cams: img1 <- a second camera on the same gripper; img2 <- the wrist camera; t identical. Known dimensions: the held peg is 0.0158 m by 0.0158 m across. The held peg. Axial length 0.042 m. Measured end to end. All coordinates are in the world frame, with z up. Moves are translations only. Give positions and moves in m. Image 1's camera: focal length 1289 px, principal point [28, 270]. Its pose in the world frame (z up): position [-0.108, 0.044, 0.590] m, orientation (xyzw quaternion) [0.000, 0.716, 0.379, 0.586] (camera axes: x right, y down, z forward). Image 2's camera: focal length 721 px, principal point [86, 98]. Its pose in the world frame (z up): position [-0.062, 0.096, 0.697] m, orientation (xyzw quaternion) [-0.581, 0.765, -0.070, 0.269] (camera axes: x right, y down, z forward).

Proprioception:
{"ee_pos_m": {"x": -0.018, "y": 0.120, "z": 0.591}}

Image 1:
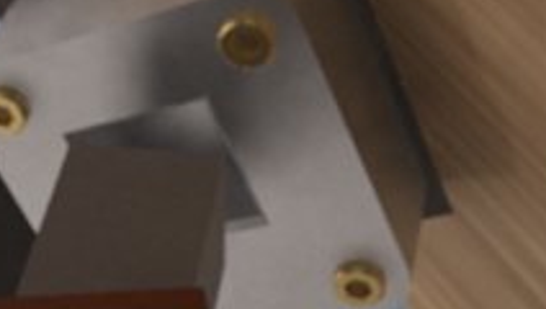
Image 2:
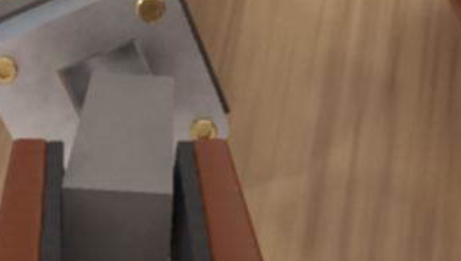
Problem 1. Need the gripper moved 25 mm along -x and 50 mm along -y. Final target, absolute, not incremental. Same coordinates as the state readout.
{"x": -0.043, "y": 0.070, "z": 0.591}
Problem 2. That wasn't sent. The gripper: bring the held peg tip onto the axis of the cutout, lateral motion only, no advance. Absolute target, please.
{"x": -0.017, "y": 0.123, "z": 0.593}
